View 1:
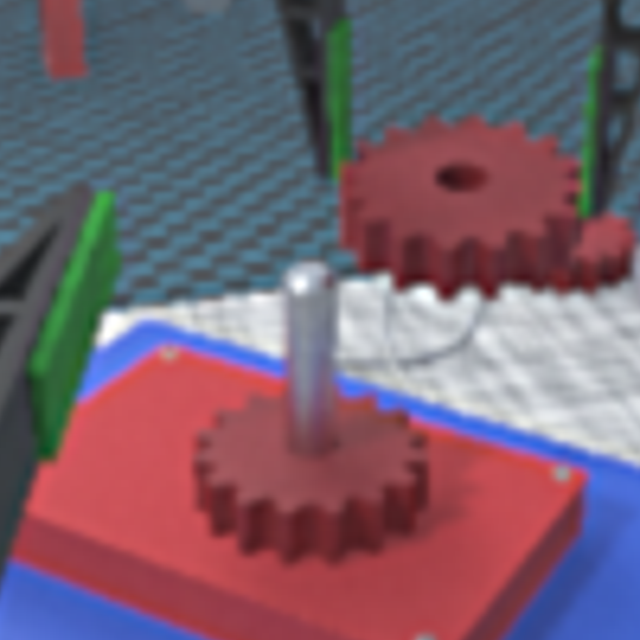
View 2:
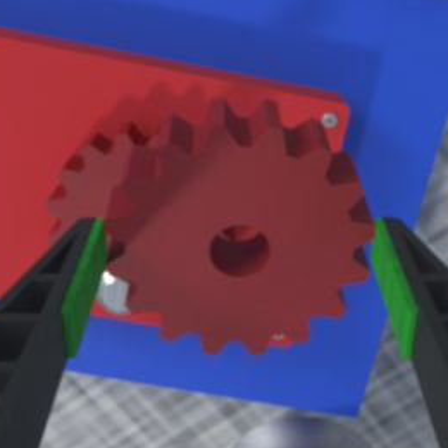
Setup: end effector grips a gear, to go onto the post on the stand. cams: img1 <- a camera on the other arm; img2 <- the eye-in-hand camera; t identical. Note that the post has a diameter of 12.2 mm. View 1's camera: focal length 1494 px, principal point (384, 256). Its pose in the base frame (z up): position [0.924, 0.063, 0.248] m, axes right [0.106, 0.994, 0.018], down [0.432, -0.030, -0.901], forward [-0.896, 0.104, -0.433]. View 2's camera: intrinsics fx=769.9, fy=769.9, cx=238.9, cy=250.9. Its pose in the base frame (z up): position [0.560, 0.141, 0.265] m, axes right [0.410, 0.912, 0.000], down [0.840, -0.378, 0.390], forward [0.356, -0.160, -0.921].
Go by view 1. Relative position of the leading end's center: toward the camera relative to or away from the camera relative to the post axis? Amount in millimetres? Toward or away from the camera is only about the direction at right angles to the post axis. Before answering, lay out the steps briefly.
View 1: leading end at (460, 231), post at (310, 270)
View 2: leading end at (238, 216), post at (118, 296)
Let g be the gap along the axis, d the offset away from view 1's camera, and s the offset to the right in view 1
s ≈ 33.8 mm
In view 1 it looks 9.0 mm out along the axis: 0.9 g + 0.44 d - 0.02 s = 9.0
In view 2 it looks -24.6 mm out along the axis: 0.46 g - 0.71 d - 0.53 s = -24.6
Solving: g = 4.7 mm, d = 12.4 mm
=> Away, 12.4 mm

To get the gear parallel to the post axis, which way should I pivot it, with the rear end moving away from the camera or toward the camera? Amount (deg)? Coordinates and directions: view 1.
Away, 9°

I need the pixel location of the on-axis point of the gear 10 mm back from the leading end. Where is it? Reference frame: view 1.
(461, 194)

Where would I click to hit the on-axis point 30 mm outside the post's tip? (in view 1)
(310, 146)

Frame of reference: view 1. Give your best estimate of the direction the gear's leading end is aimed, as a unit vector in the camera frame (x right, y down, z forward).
[0.01, 0.82, 0.57]

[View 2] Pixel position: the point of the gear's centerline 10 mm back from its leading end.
(239, 240)

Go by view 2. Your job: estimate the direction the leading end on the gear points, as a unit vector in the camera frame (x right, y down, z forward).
[-0.03, -0.54, 0.84]

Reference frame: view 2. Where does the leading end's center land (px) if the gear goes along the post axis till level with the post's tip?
(238, 209)

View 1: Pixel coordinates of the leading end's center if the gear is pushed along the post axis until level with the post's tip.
(459, 250)

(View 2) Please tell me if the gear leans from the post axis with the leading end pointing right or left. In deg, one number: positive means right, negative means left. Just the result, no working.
-3

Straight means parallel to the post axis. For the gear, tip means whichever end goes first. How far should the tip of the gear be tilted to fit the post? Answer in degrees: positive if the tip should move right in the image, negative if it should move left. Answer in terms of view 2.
+3°
